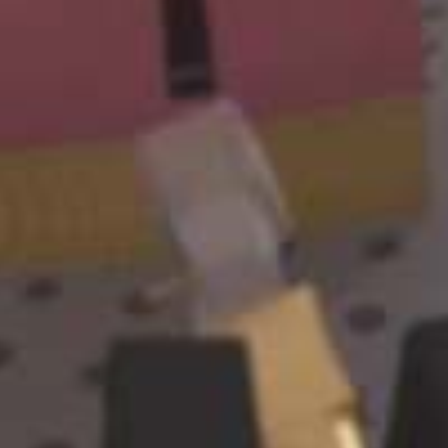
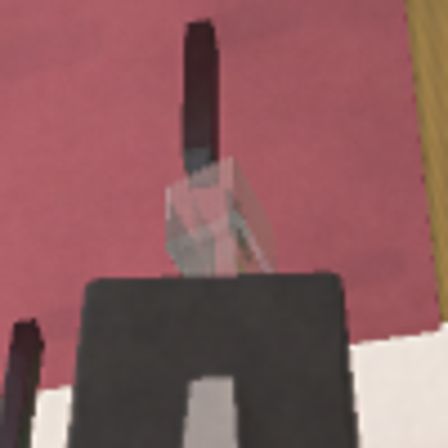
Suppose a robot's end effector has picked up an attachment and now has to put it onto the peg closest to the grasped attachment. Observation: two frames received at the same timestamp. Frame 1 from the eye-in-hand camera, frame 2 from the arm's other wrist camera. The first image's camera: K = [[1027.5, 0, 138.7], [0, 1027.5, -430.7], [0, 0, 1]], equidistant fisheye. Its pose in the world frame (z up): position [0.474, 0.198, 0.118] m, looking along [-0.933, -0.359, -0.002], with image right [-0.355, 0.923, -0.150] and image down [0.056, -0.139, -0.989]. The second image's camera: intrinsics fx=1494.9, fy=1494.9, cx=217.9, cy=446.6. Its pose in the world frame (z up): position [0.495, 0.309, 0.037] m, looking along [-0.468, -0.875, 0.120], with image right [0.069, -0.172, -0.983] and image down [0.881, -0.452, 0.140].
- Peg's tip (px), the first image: (192, 86)
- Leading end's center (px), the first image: (199, 146)
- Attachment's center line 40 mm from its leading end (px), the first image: (281, 410)
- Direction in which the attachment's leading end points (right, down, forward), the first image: [-0.11, -0.03, 0.99]
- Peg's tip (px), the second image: (200, 170)
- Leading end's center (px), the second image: (219, 208)
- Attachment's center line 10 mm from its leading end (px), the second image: (222, 246)
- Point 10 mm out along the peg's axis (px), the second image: (199, 212)
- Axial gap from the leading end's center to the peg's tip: 9.7 mm
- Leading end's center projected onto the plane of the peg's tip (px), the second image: (219, 168)
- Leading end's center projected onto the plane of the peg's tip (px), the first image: (195, 104)
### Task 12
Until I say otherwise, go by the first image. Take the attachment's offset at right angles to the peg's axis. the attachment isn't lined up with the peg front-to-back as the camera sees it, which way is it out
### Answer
back, away from the camera
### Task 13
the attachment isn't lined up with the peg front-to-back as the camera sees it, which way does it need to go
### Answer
forward, toward the camera
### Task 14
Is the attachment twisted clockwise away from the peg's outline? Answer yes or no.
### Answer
No
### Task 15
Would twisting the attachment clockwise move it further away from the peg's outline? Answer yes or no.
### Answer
No
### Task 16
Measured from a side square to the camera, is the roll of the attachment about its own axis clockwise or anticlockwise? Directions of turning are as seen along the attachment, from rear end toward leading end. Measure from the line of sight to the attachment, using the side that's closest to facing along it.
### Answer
Anticlockwise
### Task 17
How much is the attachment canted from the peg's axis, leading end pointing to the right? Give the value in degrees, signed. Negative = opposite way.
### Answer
-6
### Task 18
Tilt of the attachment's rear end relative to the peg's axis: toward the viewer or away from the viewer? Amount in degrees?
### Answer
Away, 2°
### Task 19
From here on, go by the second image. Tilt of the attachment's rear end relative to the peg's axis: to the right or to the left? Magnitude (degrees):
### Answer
Right, 1°
